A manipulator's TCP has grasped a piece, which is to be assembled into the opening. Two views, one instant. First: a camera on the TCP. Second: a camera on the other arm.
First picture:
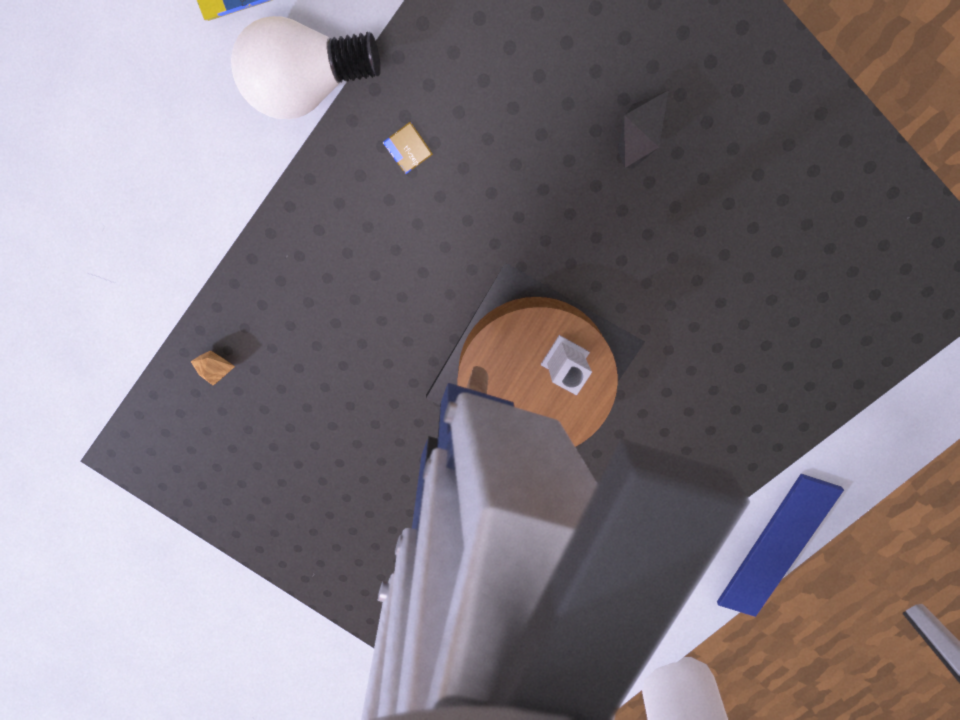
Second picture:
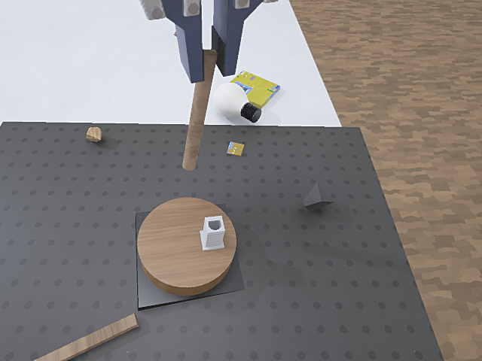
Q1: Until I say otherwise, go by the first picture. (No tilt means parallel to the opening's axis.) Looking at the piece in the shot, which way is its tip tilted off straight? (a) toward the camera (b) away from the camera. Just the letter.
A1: b
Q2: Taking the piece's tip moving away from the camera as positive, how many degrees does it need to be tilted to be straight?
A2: -8.9°
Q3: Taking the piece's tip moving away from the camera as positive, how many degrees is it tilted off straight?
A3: 8.9°
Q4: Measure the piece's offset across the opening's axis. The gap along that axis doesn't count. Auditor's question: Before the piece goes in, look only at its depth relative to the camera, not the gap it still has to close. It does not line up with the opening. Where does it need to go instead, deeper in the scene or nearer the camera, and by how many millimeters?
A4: Deeper in the scene, 14.9 mm
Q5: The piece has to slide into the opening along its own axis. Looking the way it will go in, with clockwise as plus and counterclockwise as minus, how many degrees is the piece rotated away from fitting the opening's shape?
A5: -10.4°
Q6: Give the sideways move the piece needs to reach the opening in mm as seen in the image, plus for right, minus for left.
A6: +38.9 mm
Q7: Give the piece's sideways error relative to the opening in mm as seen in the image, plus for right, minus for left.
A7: -38.9 mm
